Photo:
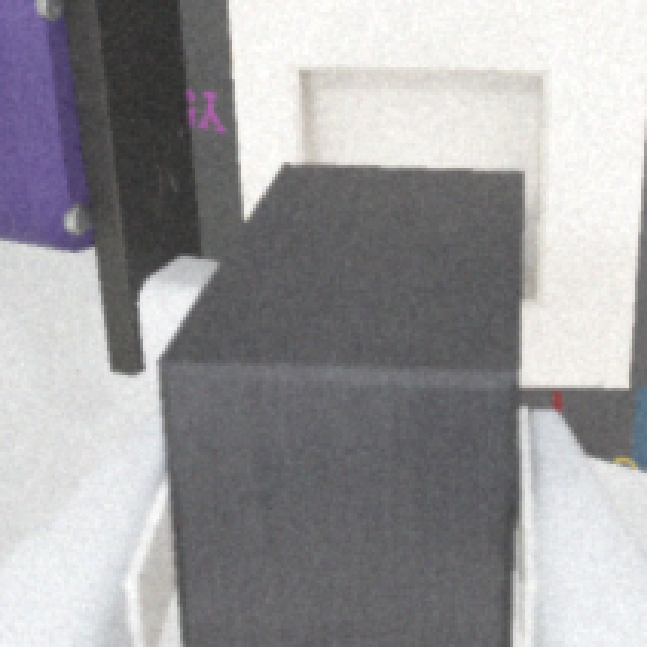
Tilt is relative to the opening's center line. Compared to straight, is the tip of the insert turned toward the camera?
No
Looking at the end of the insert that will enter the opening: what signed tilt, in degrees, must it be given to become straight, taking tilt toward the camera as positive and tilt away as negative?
3°
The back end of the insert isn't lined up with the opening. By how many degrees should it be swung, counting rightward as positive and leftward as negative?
+2°
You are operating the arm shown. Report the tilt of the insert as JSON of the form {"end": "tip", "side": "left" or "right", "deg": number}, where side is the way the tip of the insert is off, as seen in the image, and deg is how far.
{"end": "tip", "side": "right", "deg": 2}
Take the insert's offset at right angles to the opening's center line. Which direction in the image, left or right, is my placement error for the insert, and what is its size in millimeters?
Left, 1 mm
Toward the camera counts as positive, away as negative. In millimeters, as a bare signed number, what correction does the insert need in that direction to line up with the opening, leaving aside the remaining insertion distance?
4
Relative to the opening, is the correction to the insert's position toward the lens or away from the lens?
Toward the lens
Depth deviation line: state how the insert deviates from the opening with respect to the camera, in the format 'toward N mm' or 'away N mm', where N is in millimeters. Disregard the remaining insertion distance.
away 4 mm
